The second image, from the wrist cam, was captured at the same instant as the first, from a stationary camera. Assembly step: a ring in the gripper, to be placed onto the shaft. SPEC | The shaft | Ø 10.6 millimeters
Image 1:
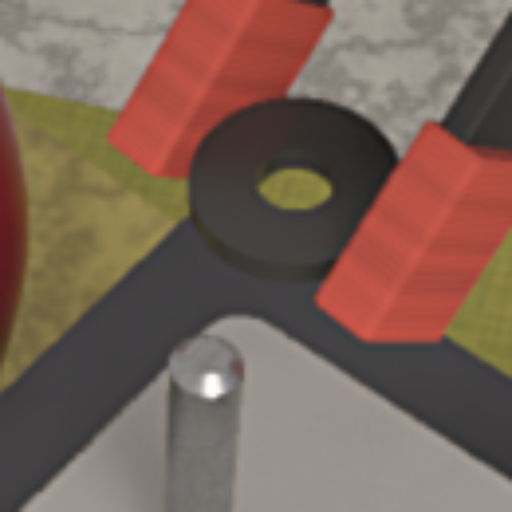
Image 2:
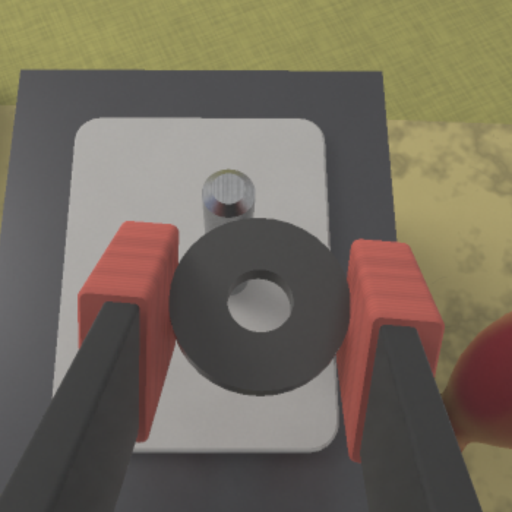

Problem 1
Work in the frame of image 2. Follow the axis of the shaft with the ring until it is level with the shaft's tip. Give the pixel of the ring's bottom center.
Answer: [257, 318]
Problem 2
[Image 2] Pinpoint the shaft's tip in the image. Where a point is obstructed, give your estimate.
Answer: [228, 188]
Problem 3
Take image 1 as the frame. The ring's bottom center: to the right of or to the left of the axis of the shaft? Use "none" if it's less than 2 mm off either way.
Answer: right
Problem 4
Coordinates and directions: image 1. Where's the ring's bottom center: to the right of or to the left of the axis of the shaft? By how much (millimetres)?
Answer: right, 10.6 mm
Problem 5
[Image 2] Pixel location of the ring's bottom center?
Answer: [258, 308]
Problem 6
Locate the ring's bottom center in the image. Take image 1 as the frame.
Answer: [294, 199]
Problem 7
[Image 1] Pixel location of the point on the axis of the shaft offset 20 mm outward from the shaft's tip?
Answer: [212, 267]
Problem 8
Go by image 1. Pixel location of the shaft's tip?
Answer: [207, 356]
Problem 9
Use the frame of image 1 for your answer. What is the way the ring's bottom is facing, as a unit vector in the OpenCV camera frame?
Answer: [0.04, 0.51, 0.86]
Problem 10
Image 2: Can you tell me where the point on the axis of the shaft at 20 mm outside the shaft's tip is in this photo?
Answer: [228, 134]
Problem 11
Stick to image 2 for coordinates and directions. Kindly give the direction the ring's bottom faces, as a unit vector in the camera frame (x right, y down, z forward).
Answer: [-0.03, 0.37, 0.93]
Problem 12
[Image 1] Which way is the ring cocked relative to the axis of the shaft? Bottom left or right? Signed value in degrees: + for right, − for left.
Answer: +1.8
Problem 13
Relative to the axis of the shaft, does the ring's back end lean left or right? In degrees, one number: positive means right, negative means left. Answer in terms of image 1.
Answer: -1.8
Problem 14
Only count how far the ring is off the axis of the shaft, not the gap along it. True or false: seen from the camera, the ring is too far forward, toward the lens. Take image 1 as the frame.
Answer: False
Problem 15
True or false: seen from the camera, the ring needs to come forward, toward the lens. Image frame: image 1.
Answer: True
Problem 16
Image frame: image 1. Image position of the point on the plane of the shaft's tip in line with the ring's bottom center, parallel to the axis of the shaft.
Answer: [292, 226]
